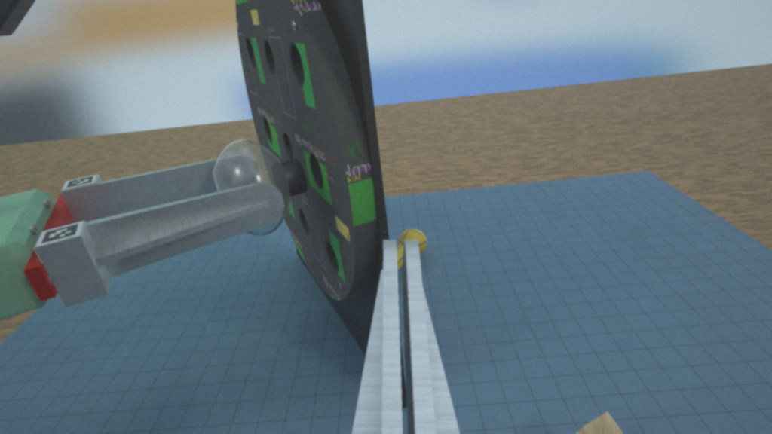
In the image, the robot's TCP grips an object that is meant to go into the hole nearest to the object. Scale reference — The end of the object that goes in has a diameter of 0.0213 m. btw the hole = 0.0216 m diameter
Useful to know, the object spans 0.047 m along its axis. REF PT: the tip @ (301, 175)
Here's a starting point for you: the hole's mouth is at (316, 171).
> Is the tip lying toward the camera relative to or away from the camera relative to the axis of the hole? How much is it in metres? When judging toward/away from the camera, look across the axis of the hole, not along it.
Hard to tell from this view: somewhere between 0.0060 m toward and 0.0050 m away. A closer look or another angle would help.
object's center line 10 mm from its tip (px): (285, 179)
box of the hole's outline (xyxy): [309, 153, 322, 188]
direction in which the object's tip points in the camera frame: [0.89, -0.29, 0.36]
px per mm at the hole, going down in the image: 1.7
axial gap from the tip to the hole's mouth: 0.0095 m
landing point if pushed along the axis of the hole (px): (316, 171)
